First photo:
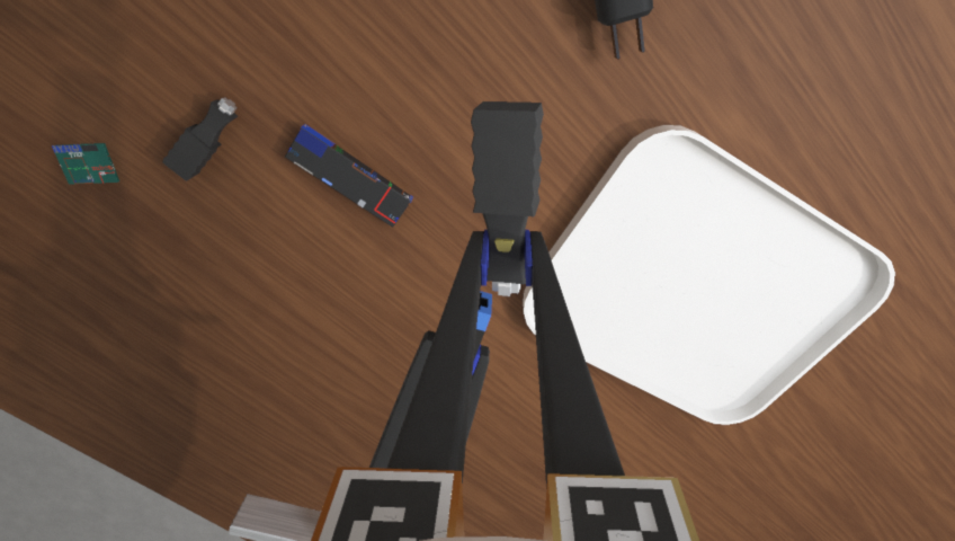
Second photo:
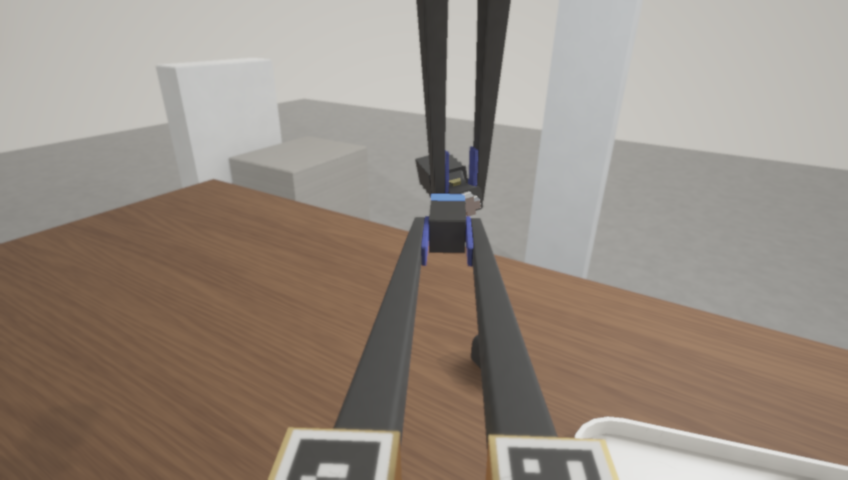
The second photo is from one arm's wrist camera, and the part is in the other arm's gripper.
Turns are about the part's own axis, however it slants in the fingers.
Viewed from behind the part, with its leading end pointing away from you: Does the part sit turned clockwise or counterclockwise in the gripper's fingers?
Clockwise
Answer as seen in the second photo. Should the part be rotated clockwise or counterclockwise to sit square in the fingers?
Clockwise
